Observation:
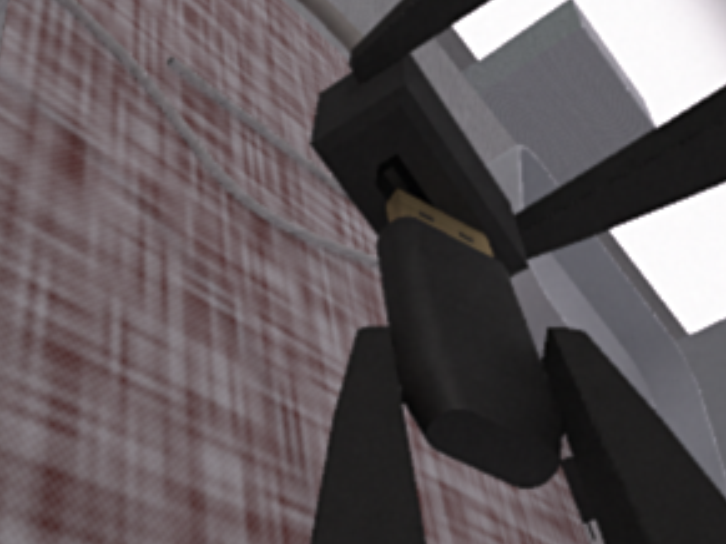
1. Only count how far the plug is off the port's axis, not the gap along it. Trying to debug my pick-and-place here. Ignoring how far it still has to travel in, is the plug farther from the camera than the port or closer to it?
Farther
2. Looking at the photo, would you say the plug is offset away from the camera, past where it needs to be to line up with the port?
Yes
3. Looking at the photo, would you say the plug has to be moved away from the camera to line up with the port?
No
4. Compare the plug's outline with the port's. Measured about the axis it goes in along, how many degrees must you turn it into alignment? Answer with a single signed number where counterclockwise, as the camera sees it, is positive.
-24 degrees
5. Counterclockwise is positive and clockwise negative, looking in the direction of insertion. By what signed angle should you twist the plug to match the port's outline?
-24°
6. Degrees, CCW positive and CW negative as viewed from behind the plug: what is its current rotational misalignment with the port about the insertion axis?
24°
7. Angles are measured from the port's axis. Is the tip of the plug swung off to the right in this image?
No.
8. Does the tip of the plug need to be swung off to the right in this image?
Yes.
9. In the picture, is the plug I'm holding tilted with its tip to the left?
Yes
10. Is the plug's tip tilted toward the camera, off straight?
Yes.
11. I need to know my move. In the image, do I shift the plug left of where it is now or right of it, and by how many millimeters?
Left of it, 2.5 mm
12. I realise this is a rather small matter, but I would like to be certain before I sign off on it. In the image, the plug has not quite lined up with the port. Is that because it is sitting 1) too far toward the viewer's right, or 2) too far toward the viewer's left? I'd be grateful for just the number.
1
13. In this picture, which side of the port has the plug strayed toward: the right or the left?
It has strayed toward the right.
